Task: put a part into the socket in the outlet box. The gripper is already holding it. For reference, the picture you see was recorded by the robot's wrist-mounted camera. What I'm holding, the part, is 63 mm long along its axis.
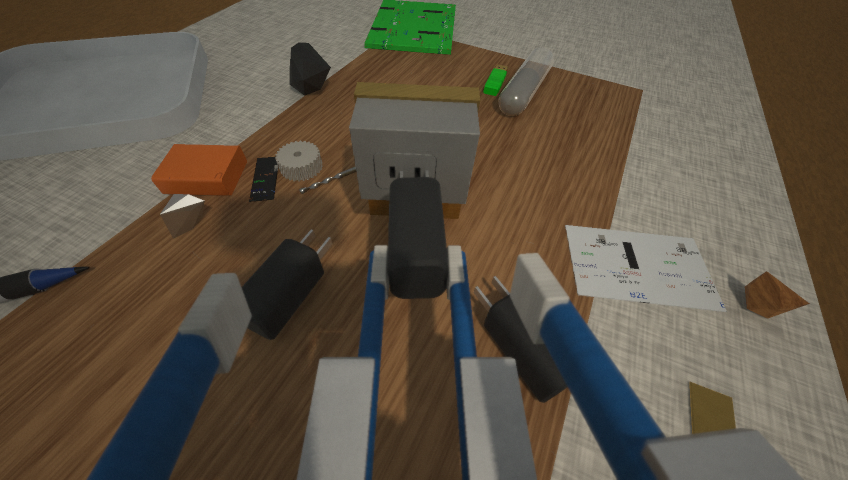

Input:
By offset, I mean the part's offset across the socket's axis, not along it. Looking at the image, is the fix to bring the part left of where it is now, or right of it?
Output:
The fix is to bring it left.
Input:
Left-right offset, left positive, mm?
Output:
-5 mm
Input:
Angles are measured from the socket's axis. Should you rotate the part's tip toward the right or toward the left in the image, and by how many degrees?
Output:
Toward the right, 4°
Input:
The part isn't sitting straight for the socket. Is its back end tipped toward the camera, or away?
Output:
Toward
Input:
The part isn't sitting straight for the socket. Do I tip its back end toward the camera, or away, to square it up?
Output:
Away
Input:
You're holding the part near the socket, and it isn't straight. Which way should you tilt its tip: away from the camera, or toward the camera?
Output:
toward
